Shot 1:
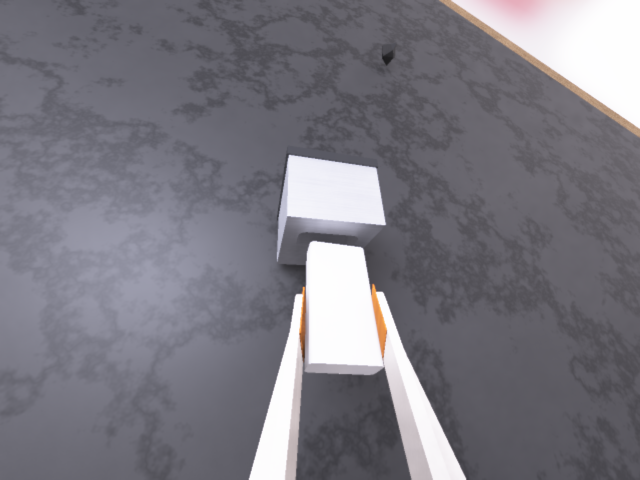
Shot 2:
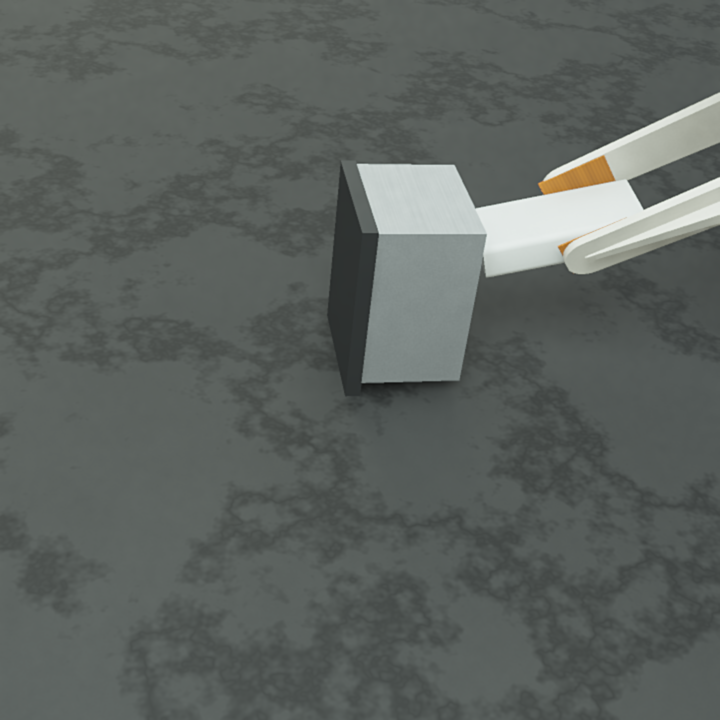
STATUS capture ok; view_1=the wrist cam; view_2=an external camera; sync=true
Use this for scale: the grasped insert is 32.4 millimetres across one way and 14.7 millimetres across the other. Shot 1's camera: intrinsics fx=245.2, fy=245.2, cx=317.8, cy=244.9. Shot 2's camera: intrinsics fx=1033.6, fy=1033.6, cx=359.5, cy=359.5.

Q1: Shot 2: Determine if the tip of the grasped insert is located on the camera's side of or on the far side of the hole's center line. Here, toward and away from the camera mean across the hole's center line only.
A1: Far side
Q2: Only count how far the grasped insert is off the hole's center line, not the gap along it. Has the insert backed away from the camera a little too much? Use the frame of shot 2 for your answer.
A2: Yes
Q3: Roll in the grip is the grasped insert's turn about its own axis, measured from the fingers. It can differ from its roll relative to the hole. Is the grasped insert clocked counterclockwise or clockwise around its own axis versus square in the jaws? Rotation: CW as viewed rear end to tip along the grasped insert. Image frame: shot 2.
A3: Clockwise
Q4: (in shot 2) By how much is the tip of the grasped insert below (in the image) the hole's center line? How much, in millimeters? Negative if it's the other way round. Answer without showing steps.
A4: -3.8
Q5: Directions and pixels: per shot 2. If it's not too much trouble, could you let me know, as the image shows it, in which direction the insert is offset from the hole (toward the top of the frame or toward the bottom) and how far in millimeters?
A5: Toward the top of the frame, 3.8 mm
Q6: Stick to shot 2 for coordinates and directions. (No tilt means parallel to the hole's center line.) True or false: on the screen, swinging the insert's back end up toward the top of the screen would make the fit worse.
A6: True
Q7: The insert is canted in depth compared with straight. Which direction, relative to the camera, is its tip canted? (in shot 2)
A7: Away from the camera
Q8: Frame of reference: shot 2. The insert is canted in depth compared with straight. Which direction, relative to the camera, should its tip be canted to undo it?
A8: Toward the camera
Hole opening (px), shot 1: (326, 241)
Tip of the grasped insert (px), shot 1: (334, 252)
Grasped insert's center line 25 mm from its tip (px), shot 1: (337, 288)
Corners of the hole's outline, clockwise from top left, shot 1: (299, 231), (360, 236), (349, 249), (294, 245)
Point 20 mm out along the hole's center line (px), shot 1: (328, 272)
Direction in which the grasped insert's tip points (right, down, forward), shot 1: [-0.01, -0.75, 0.66]
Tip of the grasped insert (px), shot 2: (478, 243)
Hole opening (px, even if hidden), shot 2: (460, 252)
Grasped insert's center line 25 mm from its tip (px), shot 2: (538, 231)
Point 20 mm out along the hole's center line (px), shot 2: (507, 252)
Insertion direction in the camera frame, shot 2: [-0.98, 0.02, -0.18]
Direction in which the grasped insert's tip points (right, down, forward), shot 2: [-0.98, 0.19, 0.05]
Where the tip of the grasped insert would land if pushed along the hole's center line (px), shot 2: (458, 243)
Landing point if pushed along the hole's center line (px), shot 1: (334, 240)
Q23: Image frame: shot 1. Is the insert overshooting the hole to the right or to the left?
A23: right
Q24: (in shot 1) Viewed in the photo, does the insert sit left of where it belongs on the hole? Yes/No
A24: No
